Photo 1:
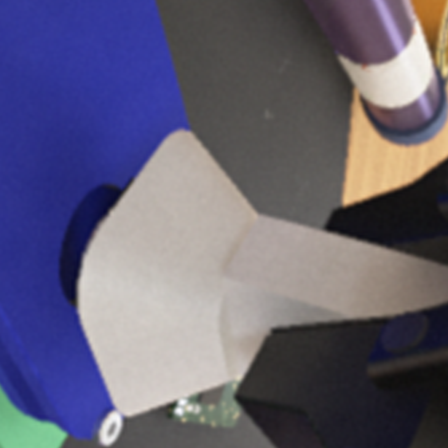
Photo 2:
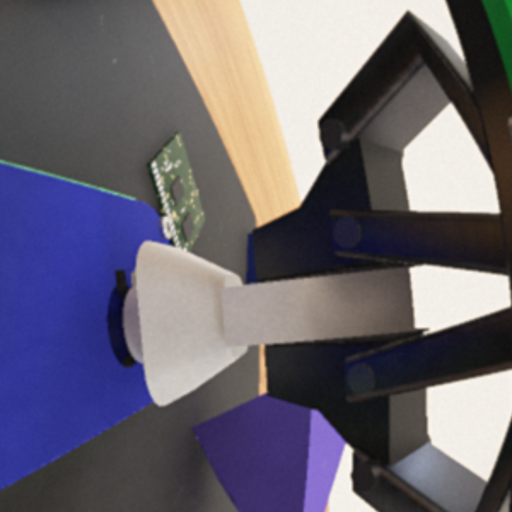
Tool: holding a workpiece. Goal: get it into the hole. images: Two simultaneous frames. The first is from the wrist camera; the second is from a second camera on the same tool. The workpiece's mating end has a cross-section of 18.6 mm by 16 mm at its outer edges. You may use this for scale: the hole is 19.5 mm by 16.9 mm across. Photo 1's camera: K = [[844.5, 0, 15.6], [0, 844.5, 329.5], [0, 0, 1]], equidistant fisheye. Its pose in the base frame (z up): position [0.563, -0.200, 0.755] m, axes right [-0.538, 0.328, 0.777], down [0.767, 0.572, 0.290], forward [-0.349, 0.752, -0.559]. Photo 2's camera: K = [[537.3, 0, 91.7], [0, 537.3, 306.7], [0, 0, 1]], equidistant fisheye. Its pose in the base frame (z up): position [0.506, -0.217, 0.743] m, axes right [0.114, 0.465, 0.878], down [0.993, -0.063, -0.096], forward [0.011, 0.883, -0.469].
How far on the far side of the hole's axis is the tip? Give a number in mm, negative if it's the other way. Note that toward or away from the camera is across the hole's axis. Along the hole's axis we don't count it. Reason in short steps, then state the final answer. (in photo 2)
Photo 2: tip at (139, 324), hole at (126, 325)
Photo 1: tip at (112, 263), hole at (97, 246)
Let g be the gap along the axis, d the offset away from photo 2's camera, and s the offset downward in photo 2
s ≈ 0.0 mm
In photo 2 it looks 2.7 mm out along the axis: 0.91 g + 0.42 d = 2.7
In photo 1 it looks 1.6 mm across the axis (down is positive): 0.6 d + 0.8 s = 1.6
Solving: g = 1.7 mm, d = 2.7 mm
=> 2.7
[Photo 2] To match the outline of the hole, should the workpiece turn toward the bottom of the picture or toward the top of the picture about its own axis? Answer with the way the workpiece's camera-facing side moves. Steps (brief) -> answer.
Across its tip, its midline runs from (135, 280) to (143, 368)
Matched to the hole, that would run from (134, 280) to (144, 367)
So it's rolled about 2° toward the top of the picture
=> Down
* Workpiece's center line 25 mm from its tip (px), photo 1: (288, 317)
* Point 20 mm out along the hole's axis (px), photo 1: (235, 287)
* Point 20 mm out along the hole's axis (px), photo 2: (224, 316)
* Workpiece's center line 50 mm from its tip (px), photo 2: (396, 299)
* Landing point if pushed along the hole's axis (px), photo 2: (131, 324)
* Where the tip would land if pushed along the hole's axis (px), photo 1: (101, 260)
